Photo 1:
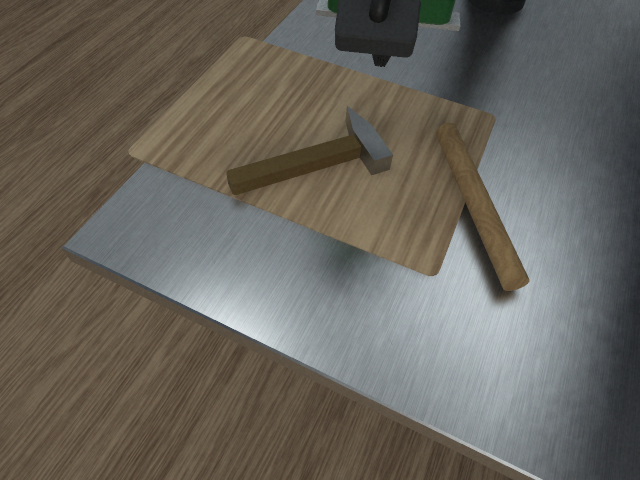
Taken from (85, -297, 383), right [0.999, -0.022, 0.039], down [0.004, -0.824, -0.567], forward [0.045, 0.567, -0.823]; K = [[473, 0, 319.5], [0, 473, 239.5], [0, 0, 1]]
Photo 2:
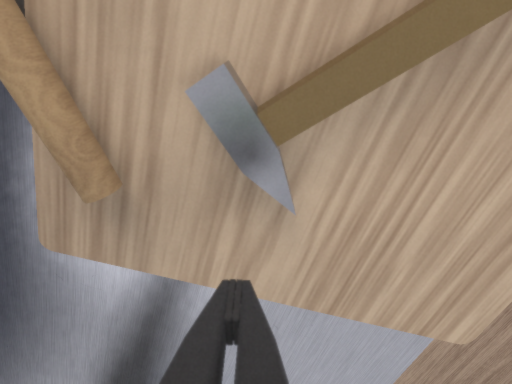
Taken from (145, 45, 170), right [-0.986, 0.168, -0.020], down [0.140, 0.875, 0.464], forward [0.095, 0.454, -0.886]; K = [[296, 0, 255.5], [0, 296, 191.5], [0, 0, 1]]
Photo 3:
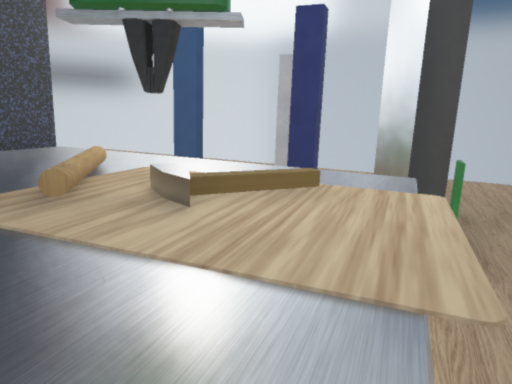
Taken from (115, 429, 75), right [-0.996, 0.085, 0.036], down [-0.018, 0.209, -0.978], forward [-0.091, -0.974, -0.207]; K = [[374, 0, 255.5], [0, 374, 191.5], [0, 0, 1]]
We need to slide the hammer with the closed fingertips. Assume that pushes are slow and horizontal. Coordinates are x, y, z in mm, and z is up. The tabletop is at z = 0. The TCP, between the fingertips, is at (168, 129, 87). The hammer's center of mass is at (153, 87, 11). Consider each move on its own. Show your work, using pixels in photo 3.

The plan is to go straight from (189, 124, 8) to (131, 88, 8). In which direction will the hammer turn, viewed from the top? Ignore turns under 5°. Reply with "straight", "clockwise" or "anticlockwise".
Center of mass: (180, 181)
Path: (130, 192) to (204, 185)
Looking along the push, its line passes 13 mm right of the center of mass.
Pushing on the right turns it counterclockwise.
Answer: anticlockwise

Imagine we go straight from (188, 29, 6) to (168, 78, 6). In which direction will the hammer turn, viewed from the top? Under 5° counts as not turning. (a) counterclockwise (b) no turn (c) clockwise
Center of mass: (180, 181)
Path: (152, 175) to (165, 184)
Looking along the push, its line passes 11 mm right of the center of mass.
Pushing on the right turns it counterclockwise.
Answer: a

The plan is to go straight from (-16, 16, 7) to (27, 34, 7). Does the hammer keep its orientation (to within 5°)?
Center of mass: (180, 181)
Path: (337, 176) to (303, 178)
The line of the push goes through the center of mass.
That leaves almost no lever to turn it.
Answer: Yes.

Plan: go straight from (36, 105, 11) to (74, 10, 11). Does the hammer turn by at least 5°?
Center of mass: (180, 181)
Path: (310, 187) to (258, 170)
Looking along the push, its line passes 101 mm right of the center of mass.
Pushing on the right turns it counterclockwise.
Answer: Yes.

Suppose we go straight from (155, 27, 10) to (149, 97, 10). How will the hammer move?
Center of mass: (180, 181)
Path: (184, 171) to (183, 184)
Looking along the push, its line passes 3 mm left of the center of mass.
The fingertip meets that side 72° from head-on, so it slides along it, and the force ends up left of the center of mass.
That turns it clockwise.
Answer: It slides, and turns clockwise by about 20° (seen from above).
